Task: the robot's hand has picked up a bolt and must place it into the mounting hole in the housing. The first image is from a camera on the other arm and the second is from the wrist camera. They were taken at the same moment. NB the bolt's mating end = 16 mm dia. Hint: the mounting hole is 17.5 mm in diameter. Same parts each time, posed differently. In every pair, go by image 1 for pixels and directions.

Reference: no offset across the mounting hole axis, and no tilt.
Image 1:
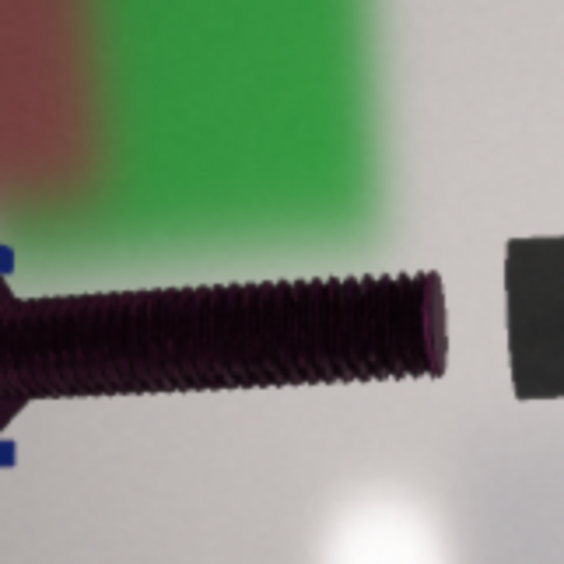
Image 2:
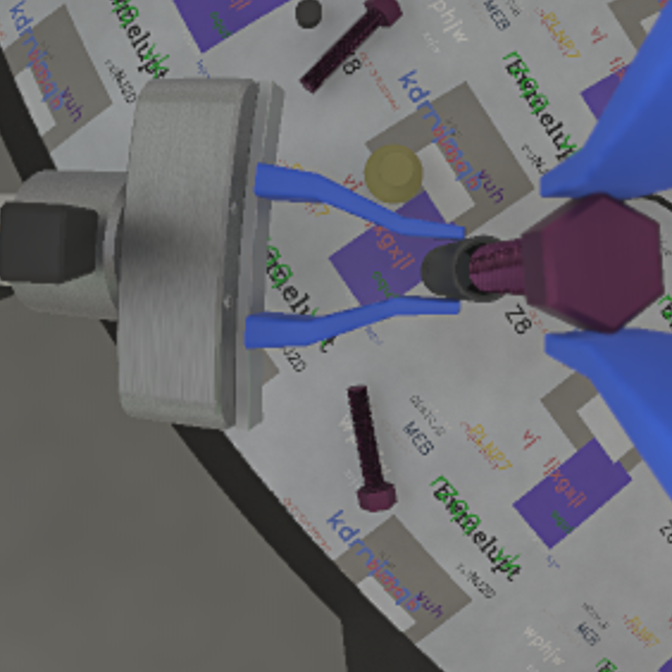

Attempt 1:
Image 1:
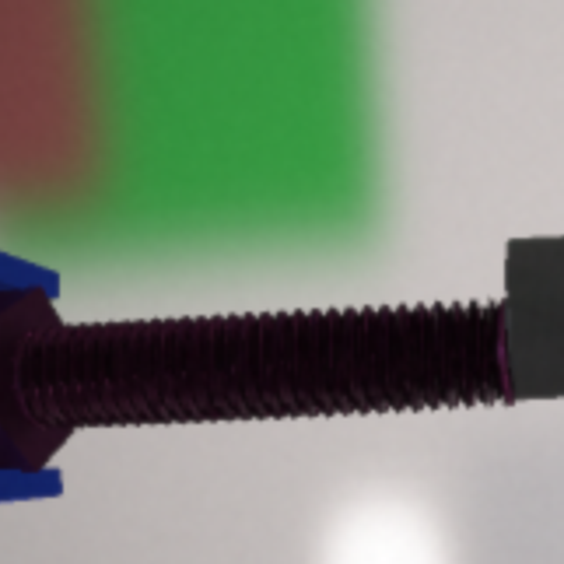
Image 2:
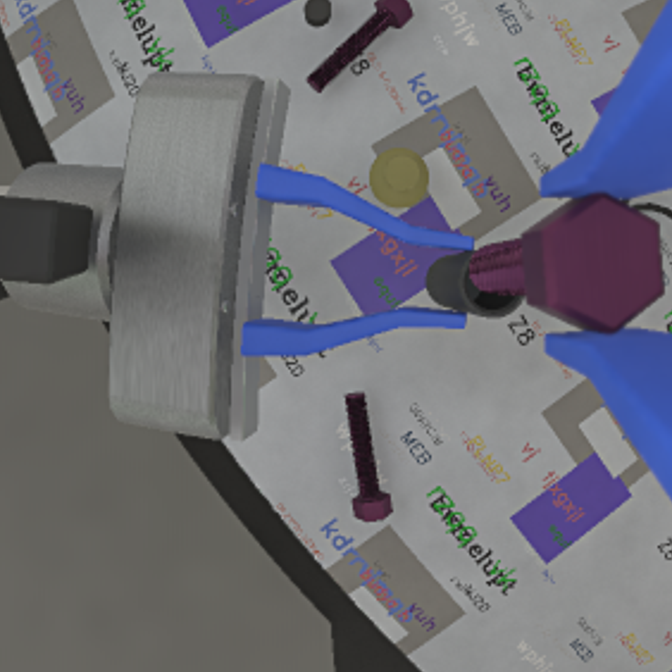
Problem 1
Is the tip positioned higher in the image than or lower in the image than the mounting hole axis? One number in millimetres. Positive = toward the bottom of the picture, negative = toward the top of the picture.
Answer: 4.5
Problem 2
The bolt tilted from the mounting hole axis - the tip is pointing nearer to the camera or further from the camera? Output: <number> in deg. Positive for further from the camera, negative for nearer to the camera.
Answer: 0
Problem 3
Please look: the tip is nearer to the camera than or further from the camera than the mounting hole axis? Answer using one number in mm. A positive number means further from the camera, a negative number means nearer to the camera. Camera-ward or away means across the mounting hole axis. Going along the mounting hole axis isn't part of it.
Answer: -1.1
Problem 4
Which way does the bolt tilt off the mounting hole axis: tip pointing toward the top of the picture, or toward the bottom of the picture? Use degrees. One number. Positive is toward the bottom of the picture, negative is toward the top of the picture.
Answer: 0
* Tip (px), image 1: (512, 351)

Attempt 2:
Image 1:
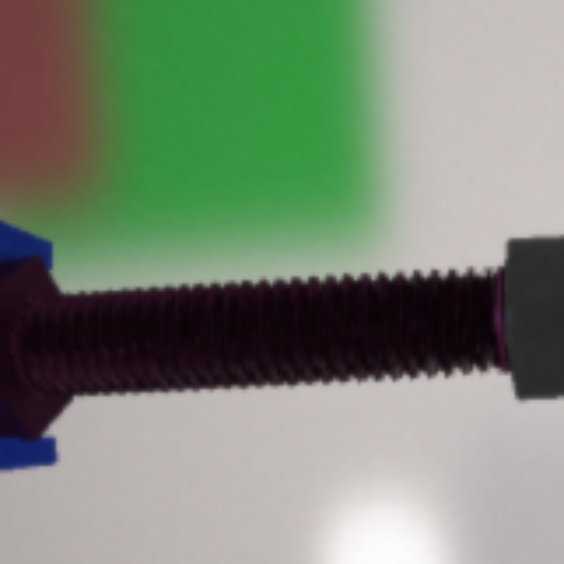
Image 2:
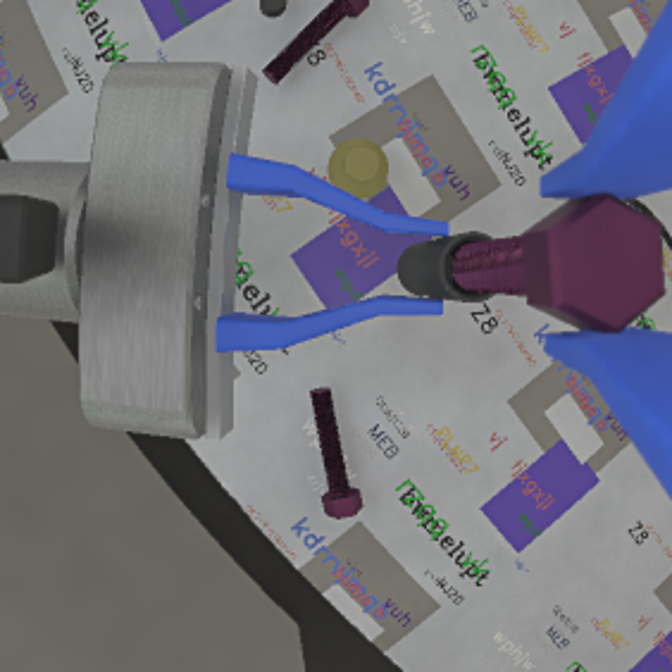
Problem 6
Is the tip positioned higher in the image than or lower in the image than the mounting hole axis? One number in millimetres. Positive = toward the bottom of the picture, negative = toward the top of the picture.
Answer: -0.1
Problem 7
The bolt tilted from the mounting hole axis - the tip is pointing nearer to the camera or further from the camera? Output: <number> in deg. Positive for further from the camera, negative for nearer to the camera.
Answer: 0
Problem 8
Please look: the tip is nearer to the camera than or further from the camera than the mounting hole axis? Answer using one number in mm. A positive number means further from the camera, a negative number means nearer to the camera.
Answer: 0.1
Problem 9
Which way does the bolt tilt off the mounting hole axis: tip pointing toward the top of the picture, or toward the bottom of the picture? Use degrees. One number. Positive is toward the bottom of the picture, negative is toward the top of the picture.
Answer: 0
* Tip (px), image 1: (508, 319)

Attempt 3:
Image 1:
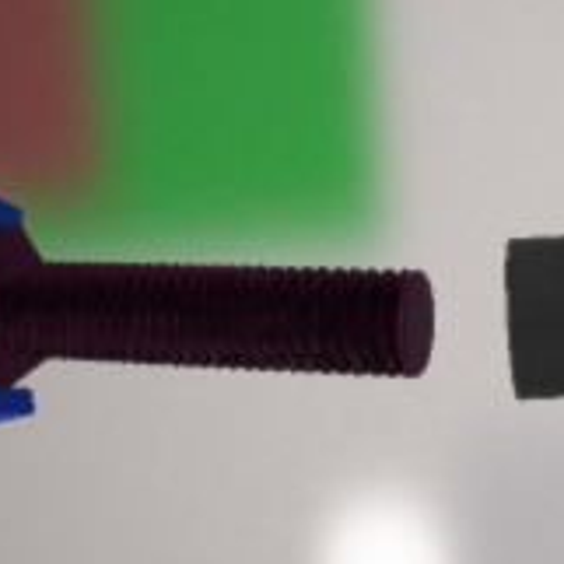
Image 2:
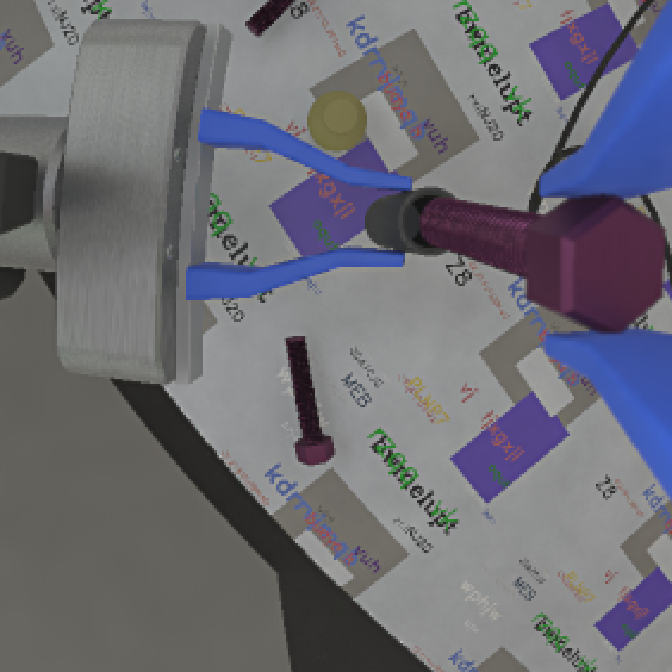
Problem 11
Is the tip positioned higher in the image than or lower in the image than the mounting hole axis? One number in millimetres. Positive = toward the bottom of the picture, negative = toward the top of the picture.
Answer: -0.2
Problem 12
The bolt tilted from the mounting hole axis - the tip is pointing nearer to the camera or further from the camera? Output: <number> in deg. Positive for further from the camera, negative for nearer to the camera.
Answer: -7
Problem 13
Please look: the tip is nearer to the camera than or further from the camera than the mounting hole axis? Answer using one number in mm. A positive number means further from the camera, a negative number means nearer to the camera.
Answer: 0.1
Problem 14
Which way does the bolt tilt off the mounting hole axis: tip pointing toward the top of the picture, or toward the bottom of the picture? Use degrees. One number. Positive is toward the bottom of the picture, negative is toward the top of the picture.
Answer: 5
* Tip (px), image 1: (421, 323)
